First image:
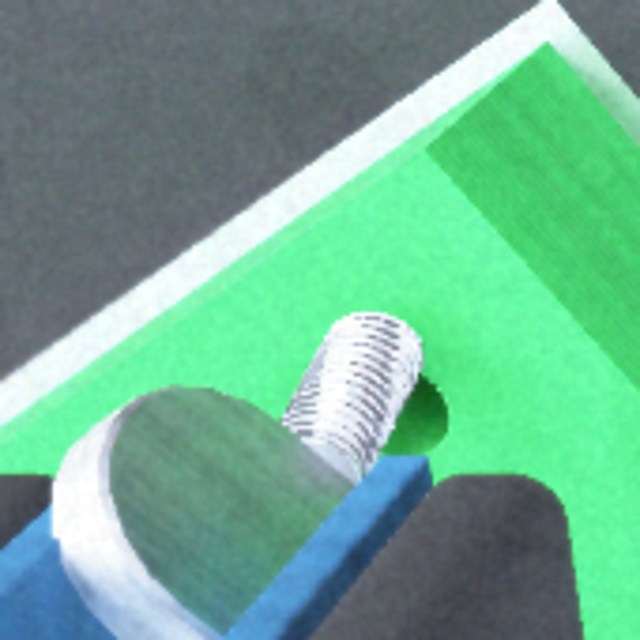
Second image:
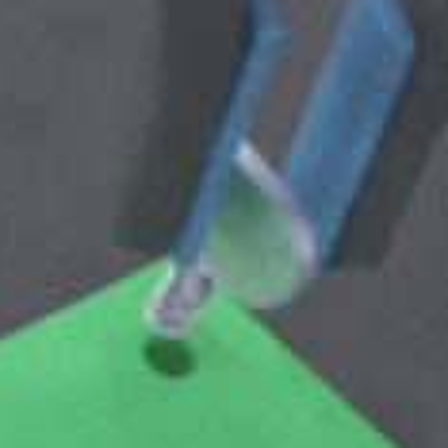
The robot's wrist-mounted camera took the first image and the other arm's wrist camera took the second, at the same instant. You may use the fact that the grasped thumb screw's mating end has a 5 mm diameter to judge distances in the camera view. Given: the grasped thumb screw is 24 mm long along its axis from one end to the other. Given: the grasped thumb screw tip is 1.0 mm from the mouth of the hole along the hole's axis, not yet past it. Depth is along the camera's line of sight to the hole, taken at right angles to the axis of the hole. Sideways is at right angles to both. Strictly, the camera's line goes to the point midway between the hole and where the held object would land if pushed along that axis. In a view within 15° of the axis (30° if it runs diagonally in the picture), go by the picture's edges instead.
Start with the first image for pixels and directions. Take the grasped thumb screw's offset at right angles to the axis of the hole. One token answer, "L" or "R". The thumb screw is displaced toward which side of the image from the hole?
L
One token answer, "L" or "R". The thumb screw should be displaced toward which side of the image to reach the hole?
R
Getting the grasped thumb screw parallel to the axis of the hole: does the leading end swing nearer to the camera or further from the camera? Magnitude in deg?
further, 1°
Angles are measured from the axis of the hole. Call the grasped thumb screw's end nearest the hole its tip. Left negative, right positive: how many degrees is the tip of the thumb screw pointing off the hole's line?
-10°
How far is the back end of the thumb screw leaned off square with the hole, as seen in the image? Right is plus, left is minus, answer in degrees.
10°
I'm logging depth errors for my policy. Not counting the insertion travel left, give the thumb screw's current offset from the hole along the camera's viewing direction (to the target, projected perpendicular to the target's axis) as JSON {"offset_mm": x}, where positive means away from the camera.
{"offset_mm": -3.3}
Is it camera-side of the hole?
Yes.
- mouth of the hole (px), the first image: [394, 414]
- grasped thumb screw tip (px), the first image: [376, 347]
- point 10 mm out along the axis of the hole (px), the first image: [305, 514]
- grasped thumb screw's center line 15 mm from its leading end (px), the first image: [279, 534]
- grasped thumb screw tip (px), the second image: [166, 317]
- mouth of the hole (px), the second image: [170, 355]
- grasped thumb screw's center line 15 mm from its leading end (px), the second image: [224, 230]
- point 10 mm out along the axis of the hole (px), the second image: [196, 287]
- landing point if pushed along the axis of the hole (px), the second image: [164, 323]
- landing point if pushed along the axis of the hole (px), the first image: [384, 339]
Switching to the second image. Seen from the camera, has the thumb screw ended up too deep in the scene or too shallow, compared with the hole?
Too deep
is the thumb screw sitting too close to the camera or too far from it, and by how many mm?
too far from the camera, 4.1 mm
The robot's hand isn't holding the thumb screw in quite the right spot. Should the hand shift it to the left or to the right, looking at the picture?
It should shift it to the right.
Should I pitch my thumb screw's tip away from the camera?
No.
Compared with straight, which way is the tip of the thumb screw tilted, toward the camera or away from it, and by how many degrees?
Away from the camera, 4°
